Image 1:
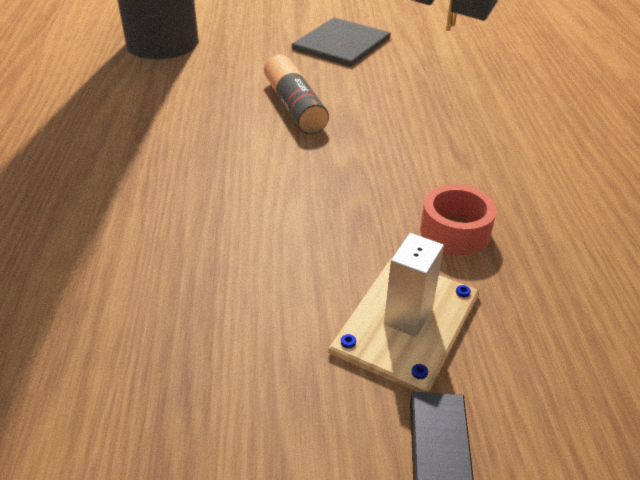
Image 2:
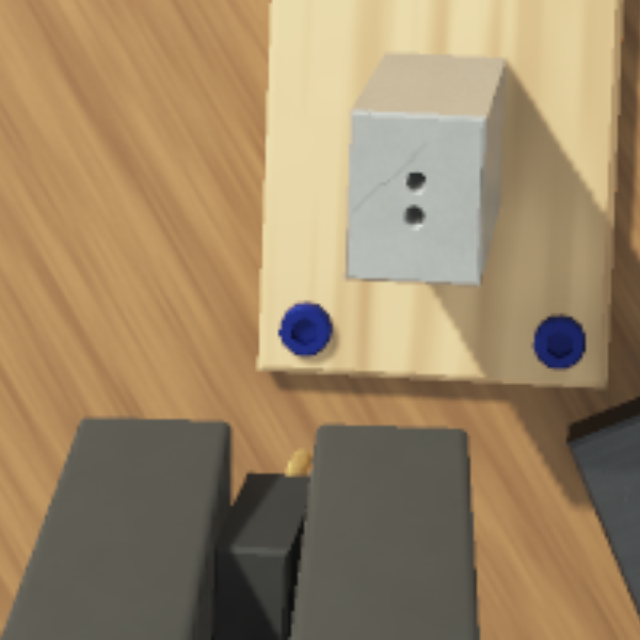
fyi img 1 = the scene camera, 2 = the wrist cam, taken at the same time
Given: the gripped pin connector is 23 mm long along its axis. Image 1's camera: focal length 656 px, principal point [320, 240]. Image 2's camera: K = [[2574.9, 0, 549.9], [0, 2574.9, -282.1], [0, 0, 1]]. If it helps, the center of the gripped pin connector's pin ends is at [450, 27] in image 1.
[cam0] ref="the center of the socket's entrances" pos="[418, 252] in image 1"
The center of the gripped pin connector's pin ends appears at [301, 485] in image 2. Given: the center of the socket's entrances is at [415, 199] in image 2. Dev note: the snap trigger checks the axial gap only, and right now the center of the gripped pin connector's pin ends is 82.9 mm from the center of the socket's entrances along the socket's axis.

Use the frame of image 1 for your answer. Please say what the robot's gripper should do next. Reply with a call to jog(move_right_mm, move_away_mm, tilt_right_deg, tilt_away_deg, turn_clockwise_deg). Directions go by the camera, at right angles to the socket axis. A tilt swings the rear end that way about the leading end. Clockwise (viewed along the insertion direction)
jog(0.2, 0.2, 0, 0, 0)
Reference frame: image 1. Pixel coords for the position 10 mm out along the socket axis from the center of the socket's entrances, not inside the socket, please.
[421, 230]
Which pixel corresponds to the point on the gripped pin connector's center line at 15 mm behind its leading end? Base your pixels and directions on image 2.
[268, 568]
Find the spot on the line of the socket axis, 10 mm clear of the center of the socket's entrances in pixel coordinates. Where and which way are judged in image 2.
[405, 223]
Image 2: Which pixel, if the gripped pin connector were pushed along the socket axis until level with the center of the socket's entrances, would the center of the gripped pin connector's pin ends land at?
[413, 201]
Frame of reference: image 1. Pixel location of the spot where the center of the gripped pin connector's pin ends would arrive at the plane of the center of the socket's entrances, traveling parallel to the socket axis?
[417, 252]
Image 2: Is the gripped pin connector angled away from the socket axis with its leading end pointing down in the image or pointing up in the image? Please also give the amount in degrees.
0 degrees
